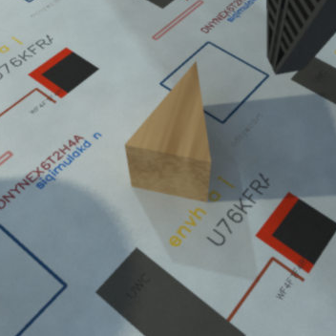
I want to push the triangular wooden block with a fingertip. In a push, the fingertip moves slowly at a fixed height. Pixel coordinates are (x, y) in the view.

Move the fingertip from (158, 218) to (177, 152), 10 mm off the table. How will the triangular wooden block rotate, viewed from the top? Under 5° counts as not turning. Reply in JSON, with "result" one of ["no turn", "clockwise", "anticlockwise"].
{"result": "no turn"}
